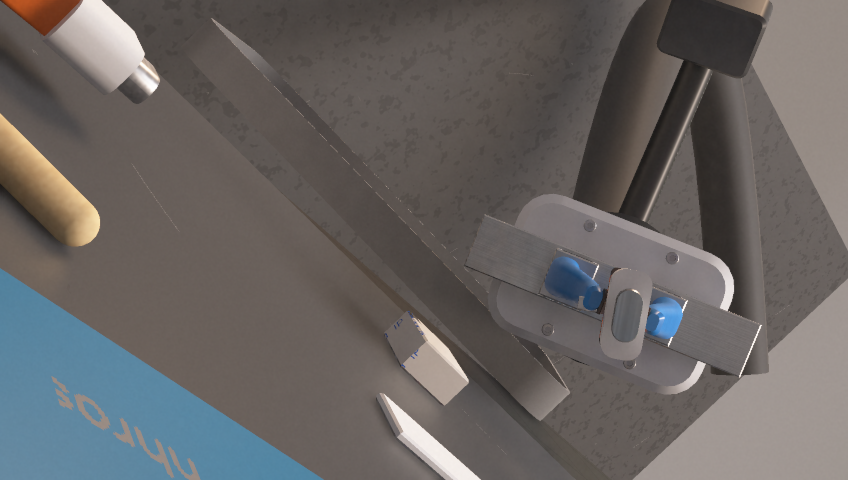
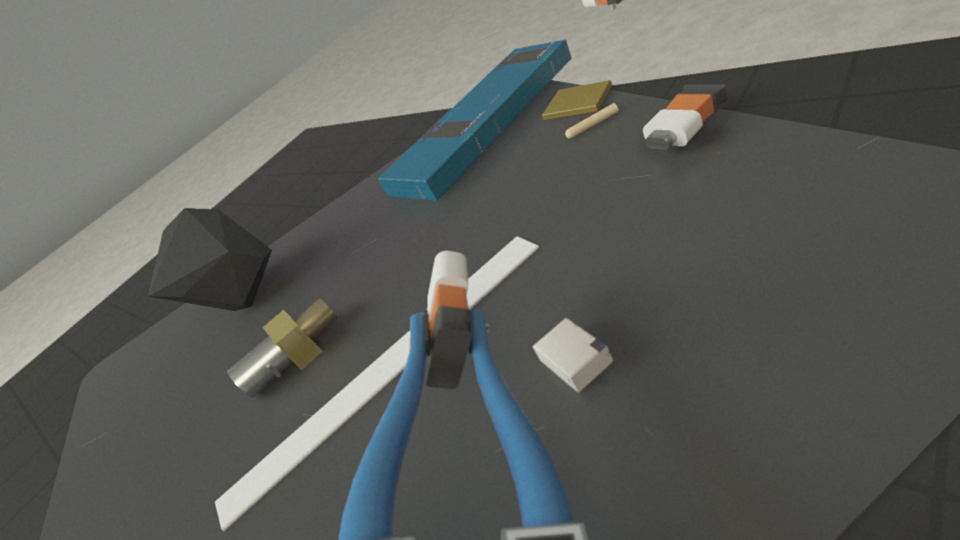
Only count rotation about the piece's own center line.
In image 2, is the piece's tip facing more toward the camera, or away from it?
Away
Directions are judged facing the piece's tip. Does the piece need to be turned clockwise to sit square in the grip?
Yes
